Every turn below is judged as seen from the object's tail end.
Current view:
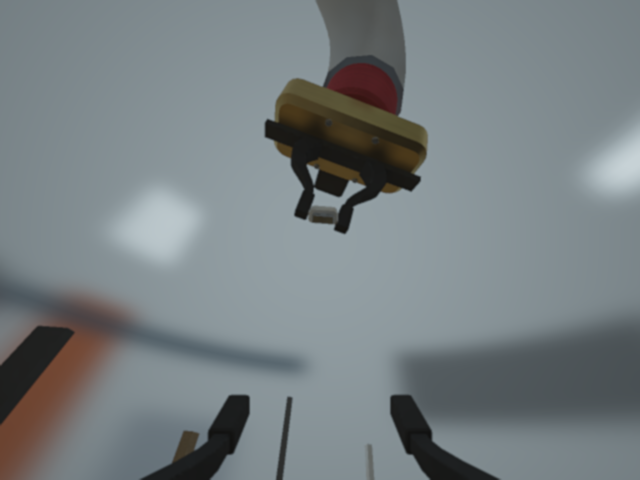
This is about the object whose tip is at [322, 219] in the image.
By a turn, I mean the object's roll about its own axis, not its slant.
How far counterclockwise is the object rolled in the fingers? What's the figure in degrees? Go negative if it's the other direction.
-16
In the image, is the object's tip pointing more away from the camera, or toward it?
Toward
